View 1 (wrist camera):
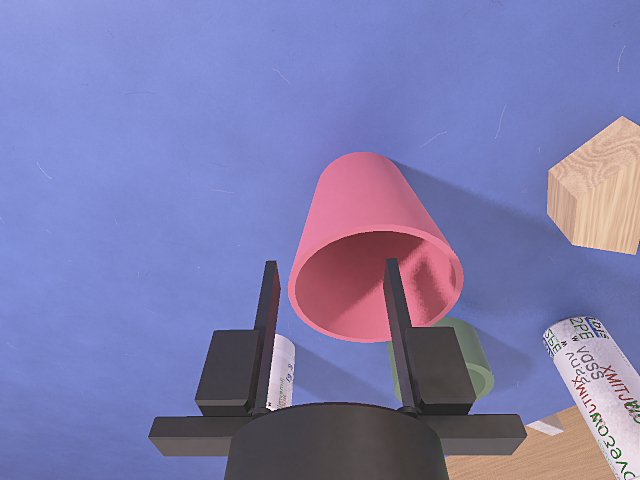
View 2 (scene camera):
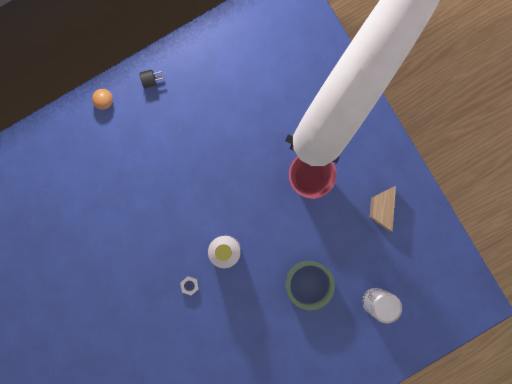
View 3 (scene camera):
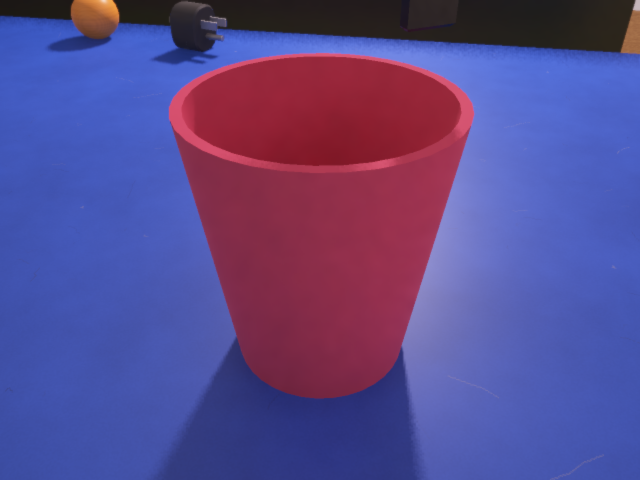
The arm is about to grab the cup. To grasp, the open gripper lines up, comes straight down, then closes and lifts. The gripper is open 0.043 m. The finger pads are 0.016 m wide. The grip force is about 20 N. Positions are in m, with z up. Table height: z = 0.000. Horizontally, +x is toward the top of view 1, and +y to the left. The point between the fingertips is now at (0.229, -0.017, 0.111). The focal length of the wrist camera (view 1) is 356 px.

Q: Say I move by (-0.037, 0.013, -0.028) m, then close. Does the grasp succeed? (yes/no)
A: yes

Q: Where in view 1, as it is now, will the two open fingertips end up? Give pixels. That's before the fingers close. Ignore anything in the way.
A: (265, 284) and (345, 282)

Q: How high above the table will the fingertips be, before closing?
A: 0.084 m

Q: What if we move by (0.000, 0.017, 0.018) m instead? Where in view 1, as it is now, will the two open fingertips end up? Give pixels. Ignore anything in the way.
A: (228, 308) and (343, 306)

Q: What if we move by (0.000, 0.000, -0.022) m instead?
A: (283, 238) and (377, 236)

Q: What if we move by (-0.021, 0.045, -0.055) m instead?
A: (212, 228) and (288, 226)

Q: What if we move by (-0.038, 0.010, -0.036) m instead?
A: (272, 274) and (349, 273)
